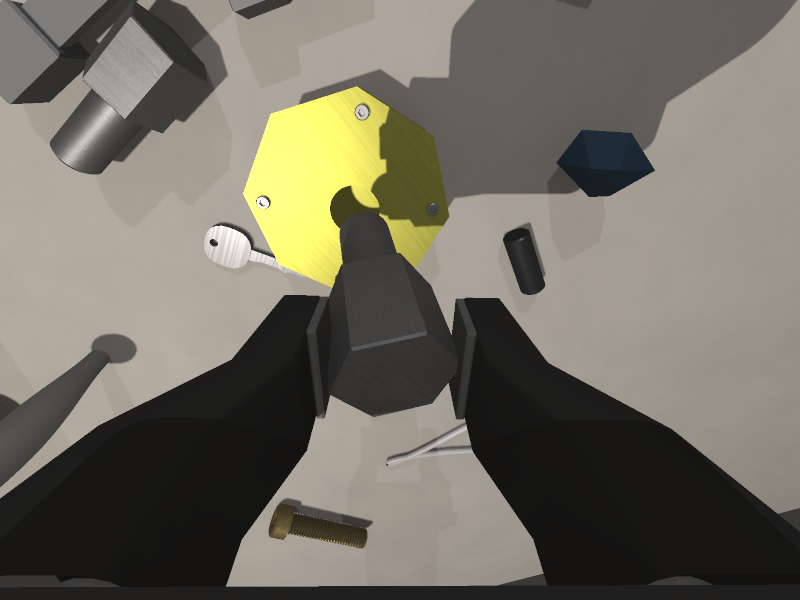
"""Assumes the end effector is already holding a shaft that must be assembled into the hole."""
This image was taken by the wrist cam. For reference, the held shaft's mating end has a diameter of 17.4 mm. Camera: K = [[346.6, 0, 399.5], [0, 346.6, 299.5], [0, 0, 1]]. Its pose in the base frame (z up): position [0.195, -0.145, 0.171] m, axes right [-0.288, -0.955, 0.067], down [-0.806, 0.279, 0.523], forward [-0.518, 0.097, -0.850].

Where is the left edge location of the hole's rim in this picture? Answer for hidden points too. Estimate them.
x=330, y=207
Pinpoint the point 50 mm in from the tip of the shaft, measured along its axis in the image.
x=386, y=334
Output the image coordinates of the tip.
x=364, y=231
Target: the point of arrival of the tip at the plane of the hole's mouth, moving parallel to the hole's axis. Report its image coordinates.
x=365, y=208
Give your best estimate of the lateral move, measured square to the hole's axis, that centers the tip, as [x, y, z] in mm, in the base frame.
[0.4, 4.5, 0.0]
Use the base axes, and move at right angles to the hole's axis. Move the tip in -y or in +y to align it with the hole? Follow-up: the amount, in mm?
+y, 4.5 mm
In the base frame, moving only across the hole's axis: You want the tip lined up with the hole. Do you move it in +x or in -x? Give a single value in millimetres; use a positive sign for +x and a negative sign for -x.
0.4
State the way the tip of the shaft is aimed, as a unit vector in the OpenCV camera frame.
[-0.19, -0.65, 0.74]
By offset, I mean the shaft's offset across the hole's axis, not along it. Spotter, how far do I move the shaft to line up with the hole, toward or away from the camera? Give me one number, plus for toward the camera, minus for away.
-1.6 mm
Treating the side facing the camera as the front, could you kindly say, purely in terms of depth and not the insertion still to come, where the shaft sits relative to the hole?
In front of it
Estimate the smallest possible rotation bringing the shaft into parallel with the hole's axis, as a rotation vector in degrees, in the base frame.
[-4, 11, 0]
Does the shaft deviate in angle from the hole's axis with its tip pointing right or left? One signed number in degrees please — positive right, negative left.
-9
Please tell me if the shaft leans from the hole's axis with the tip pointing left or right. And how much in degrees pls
Left, 9°
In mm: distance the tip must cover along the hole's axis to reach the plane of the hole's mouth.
27.8 mm
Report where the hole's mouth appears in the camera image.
x=355, y=210
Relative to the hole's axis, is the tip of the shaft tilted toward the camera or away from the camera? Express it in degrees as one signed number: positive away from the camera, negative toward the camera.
-8
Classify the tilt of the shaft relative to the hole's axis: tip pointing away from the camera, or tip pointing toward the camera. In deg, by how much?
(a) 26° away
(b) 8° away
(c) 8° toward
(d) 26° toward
c
